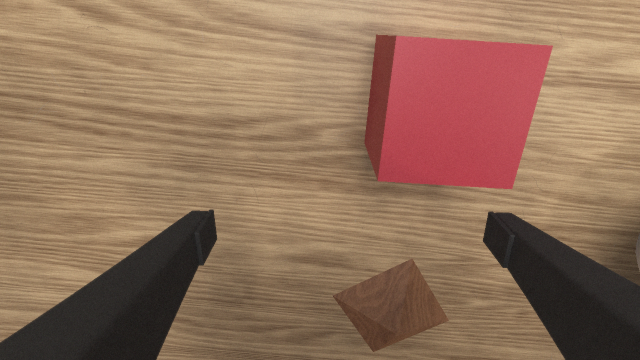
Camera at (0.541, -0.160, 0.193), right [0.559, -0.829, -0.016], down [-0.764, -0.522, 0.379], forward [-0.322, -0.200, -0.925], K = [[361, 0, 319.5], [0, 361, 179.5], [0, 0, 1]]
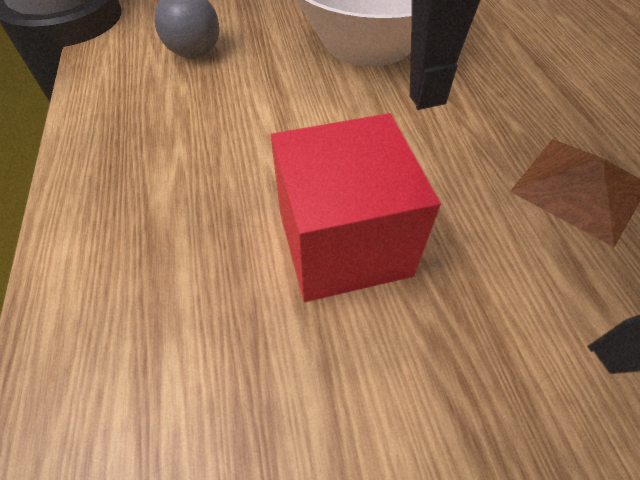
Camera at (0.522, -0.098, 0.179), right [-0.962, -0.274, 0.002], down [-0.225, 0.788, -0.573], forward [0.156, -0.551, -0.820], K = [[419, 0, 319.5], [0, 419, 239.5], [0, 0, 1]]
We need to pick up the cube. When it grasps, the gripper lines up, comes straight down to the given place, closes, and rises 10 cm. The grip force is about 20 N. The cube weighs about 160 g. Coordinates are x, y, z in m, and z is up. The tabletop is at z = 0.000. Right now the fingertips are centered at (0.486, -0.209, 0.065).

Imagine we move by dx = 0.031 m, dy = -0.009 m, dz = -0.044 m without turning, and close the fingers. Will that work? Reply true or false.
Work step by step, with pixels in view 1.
Open fingertips: (286, 144) and (507, 145)
Their height above the table: 0.021 m
Way in: clear.
The fingers overlap it by 0.035 m from their tips.
Width at the pads: 0.056 m
Once gripped, the pads press on it about 5° from head-on.
Weight: about 160 g
Center of mass: (437, 104), 0.024 m horizontally from the middle of where it's gripped
The pads can hold that.
Answer: true

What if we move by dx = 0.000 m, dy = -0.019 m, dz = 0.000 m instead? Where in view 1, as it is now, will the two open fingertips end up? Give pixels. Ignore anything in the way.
(256, 247) and (519, 249)

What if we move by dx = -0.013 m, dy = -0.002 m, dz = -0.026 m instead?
(221, 218) and (446, 220)

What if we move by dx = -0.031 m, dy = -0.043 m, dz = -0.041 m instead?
(278, 266) and (472, 268)

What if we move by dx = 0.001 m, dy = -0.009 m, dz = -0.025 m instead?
(248, 206) and (479, 207)

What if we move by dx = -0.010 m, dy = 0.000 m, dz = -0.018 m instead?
(217, 220) and (453, 221)

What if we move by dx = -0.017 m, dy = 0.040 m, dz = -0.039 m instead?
(150, 170) and (368, 171)
